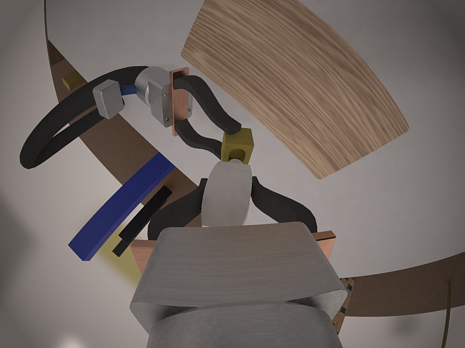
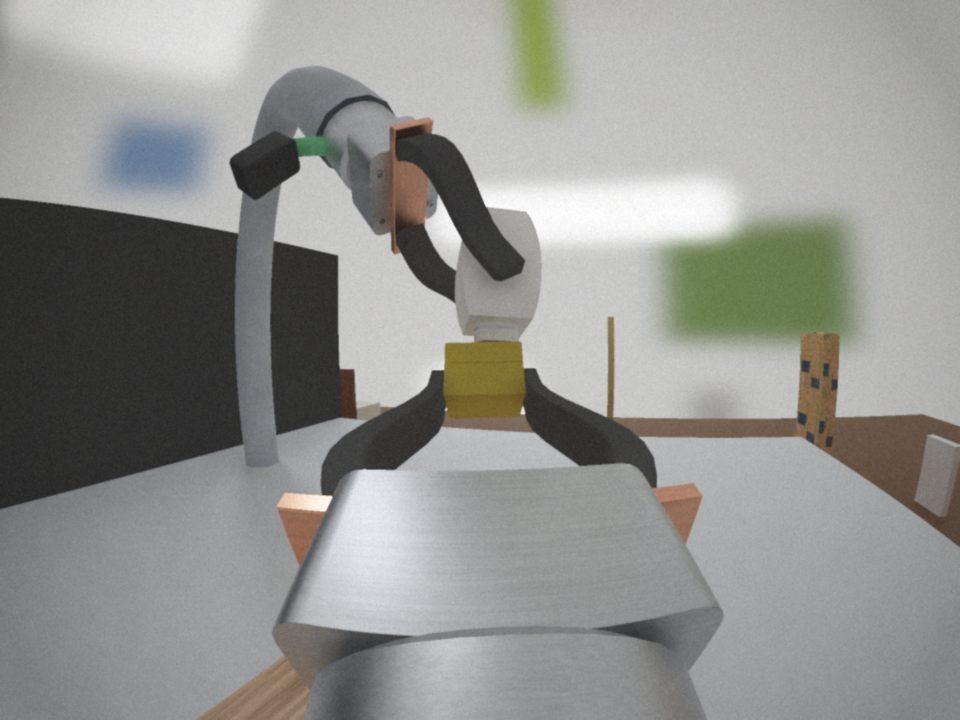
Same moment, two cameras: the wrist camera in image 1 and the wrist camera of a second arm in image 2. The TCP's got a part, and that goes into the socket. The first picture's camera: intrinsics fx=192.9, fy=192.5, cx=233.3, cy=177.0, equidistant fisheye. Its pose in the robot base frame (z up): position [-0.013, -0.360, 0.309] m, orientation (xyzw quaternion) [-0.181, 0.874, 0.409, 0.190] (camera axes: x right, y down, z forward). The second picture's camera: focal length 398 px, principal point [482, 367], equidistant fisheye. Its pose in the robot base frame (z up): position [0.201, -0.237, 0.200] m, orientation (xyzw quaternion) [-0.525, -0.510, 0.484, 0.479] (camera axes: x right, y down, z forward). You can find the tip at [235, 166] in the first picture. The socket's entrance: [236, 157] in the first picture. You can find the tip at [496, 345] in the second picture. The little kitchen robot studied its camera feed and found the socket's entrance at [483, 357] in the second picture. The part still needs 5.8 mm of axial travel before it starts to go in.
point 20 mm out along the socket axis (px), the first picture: [238, 174]
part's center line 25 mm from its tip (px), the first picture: [231, 188]
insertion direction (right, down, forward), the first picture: [-0.05, -0.80, 0.60]
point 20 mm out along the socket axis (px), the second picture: [482, 319]
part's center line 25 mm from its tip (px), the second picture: [495, 294]
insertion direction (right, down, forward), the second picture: [0.02, 0.88, -0.47]
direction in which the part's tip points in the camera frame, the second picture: [0.00, 0.96, -0.27]
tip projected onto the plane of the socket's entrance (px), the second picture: [496, 356]
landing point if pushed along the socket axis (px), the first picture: [235, 161]
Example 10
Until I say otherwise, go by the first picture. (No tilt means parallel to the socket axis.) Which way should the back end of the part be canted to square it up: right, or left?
It should be canted right.
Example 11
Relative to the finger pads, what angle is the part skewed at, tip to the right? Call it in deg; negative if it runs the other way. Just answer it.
12
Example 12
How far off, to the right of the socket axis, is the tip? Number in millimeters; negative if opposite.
-1.6
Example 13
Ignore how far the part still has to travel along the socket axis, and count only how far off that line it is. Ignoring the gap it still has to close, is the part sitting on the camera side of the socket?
No
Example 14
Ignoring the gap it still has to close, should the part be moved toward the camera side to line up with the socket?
Yes
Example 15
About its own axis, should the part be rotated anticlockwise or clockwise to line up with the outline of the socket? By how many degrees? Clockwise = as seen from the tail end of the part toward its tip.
9 degrees clockwise
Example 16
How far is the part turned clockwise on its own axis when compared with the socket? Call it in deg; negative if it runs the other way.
-9
